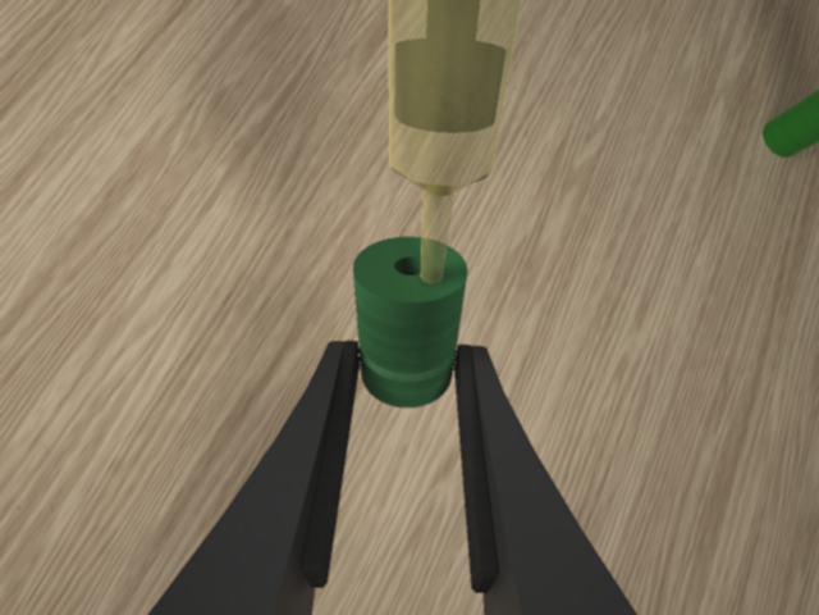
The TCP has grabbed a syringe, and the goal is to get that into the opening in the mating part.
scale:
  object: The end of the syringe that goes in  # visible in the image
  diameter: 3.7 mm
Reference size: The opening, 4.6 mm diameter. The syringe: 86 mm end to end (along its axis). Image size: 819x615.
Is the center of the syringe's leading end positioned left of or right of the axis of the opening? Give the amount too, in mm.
3 mm right
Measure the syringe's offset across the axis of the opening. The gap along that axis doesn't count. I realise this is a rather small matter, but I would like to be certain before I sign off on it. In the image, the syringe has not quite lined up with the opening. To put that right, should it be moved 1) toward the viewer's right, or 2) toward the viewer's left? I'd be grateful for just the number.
2
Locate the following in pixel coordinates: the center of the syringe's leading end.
(431,276)
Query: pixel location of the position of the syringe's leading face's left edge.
(420,276)
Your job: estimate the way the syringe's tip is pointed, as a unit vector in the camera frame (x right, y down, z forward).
[-0.03, 0.75, 0.66]
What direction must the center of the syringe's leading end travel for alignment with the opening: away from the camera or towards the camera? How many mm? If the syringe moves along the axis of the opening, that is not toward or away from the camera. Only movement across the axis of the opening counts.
3 mm away
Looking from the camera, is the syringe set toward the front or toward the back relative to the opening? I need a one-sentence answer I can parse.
It is set toward the front.
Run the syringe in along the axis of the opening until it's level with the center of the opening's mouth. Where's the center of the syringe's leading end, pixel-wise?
(431,277)
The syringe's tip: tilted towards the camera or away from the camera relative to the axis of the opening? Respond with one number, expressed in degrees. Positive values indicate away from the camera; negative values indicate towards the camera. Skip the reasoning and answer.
0.8
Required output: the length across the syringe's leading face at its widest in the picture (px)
22
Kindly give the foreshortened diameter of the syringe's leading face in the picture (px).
13
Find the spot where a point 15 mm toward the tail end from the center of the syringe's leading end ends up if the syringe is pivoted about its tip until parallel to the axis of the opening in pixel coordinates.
(439,168)
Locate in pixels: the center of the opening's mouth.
(410,266)
